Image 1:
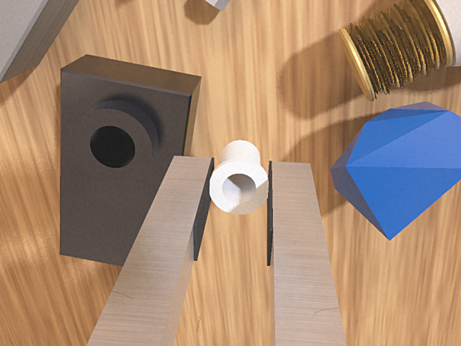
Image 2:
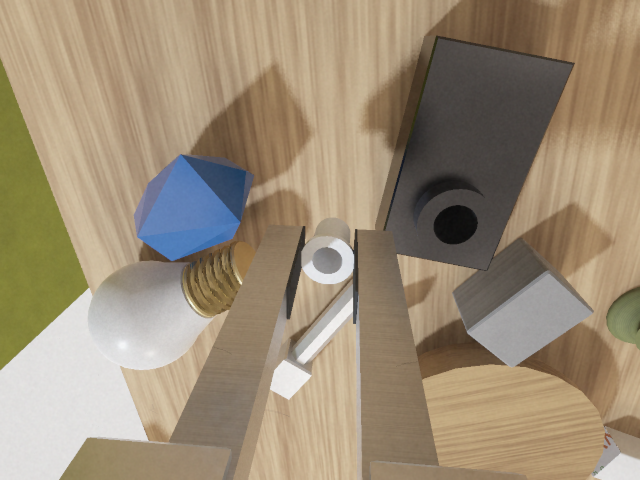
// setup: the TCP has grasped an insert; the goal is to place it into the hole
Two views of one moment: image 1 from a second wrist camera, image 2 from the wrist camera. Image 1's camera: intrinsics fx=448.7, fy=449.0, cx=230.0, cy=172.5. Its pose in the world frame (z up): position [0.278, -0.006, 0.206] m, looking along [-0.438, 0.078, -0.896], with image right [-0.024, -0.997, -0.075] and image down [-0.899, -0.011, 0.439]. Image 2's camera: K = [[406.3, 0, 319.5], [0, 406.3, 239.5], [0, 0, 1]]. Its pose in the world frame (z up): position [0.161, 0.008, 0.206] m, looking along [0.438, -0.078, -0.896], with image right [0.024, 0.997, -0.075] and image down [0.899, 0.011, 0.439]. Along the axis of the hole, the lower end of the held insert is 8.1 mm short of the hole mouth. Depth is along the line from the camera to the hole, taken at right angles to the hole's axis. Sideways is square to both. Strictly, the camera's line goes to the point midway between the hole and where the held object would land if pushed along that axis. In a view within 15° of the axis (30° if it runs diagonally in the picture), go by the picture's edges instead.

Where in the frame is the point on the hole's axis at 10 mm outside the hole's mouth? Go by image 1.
(102,159)
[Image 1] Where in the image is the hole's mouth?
(112,147)
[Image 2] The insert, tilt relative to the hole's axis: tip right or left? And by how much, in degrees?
right, 2°
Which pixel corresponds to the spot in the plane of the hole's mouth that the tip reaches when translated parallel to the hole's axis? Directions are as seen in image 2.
(333,224)
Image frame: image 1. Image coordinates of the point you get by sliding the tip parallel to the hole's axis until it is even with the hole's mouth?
(241,148)
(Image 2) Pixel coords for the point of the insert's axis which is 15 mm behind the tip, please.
(328,253)
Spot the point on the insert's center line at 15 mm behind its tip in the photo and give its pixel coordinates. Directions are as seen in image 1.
(239,180)
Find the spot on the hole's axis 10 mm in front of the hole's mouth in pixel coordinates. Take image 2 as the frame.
(462,237)
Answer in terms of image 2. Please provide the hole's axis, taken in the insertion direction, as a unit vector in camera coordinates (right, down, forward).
[0.07, -0.44, 0.90]
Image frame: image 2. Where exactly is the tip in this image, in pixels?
(332,233)
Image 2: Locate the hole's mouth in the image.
(455,225)
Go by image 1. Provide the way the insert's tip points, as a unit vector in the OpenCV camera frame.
[0.03, -0.44, 0.90]
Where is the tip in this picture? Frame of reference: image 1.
(240,158)
